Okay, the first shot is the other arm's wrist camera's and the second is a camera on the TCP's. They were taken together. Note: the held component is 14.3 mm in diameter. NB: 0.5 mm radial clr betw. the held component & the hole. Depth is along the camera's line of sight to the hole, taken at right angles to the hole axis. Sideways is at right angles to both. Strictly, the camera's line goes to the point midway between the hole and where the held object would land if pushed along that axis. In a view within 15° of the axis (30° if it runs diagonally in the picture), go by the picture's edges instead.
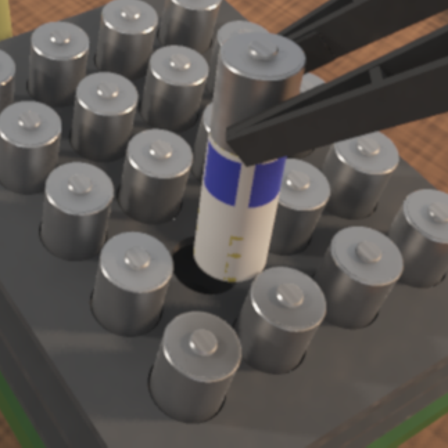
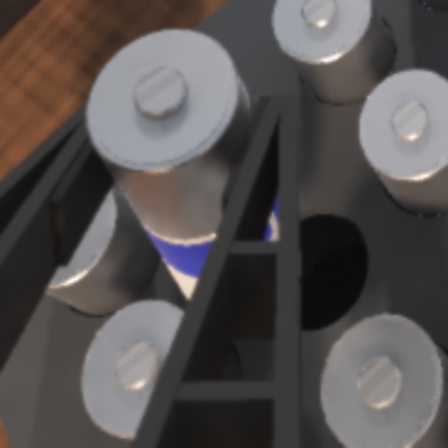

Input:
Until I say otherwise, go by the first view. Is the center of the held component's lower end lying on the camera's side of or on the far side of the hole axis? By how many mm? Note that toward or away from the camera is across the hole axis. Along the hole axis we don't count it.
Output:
Camera's side, 4.7 mm

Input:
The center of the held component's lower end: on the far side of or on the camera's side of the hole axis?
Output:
Camera's side

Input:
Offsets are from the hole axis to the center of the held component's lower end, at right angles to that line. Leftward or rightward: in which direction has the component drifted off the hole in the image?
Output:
Rightward

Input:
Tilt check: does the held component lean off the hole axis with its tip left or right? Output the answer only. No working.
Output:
Right

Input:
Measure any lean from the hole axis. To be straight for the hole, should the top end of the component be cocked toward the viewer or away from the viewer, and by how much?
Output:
Toward the viewer, 5°

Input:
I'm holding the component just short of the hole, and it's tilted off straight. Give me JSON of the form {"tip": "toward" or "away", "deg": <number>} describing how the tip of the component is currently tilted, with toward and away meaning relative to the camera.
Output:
{"tip": "toward", "deg": 5}
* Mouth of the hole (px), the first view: [205, 264]
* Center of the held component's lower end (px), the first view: [229, 256]
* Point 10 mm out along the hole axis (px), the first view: [214, 237]
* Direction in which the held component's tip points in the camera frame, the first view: [0.03, 0.78, 0.62]
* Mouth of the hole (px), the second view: [313, 267]
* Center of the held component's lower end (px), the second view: [245, 272]
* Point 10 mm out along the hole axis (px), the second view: [294, 249]
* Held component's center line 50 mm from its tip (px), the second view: [162, 96]
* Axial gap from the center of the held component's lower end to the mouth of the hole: 11.9 mm
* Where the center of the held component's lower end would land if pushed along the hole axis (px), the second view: [271, 292]
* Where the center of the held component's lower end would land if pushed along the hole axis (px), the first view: [217, 288]

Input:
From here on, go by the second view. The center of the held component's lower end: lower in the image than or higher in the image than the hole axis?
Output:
Lower

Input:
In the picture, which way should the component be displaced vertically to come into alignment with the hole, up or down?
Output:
Up

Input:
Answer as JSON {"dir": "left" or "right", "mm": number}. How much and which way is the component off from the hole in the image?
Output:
{"dir": "left", "mm": 5.5}

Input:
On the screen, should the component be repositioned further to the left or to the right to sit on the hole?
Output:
It should be repositioned further to the right.
